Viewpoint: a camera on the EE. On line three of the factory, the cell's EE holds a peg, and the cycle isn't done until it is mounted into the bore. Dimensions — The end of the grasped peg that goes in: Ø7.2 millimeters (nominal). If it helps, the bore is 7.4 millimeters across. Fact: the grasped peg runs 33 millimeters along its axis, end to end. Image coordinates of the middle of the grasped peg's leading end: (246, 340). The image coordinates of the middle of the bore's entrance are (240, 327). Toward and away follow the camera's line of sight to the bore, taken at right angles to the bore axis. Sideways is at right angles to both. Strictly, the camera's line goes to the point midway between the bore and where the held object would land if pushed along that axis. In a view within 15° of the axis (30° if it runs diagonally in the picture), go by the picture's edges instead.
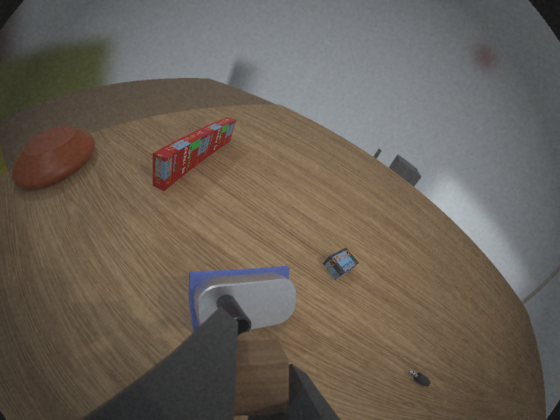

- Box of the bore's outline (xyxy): [231, 319, 248, 334]
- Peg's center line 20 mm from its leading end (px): (249, 365)
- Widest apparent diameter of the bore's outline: 18 px
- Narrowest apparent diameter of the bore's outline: 14 px
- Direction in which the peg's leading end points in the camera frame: [-0.17, 0.19, 0.97]
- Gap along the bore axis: 9.3 mm
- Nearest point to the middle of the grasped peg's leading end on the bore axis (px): (248, 339)
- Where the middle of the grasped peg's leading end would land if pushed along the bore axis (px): (238, 327)

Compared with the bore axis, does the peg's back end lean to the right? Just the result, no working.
No

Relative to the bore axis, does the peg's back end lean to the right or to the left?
Left

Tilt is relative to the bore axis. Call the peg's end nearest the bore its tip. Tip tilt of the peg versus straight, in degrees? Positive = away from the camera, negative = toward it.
+22°

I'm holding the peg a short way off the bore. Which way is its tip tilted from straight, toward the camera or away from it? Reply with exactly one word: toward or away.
away
